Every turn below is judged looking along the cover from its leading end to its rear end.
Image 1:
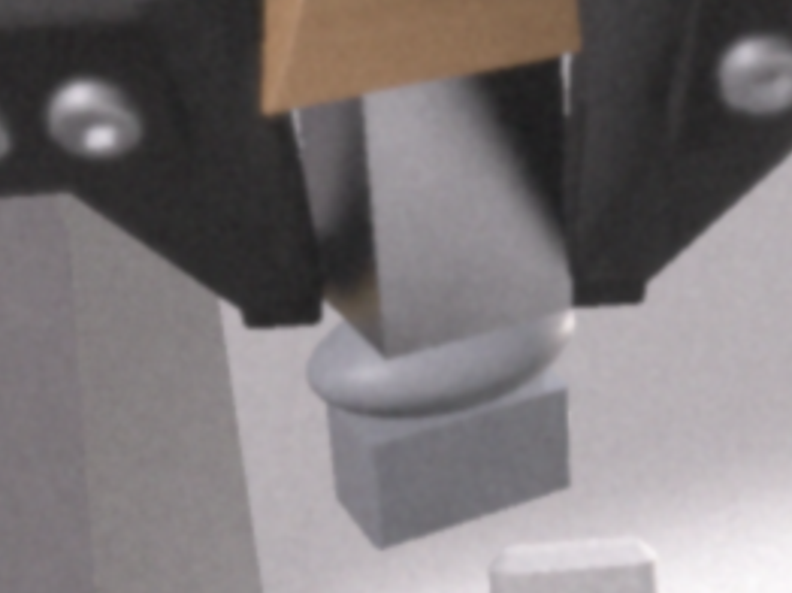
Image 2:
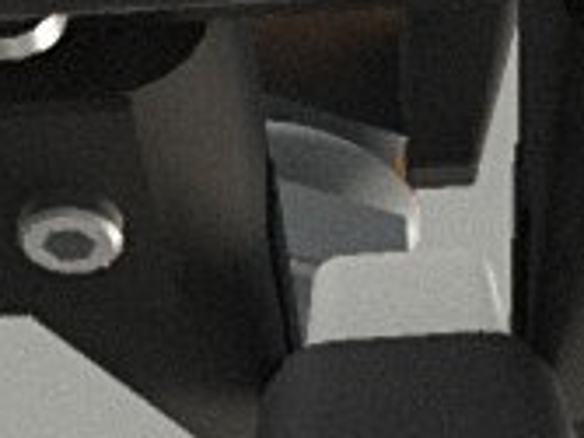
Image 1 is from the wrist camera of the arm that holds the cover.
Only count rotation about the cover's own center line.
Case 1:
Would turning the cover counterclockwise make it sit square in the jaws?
Yes
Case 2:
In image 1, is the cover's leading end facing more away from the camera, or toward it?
Away
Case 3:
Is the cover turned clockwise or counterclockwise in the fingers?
Clockwise
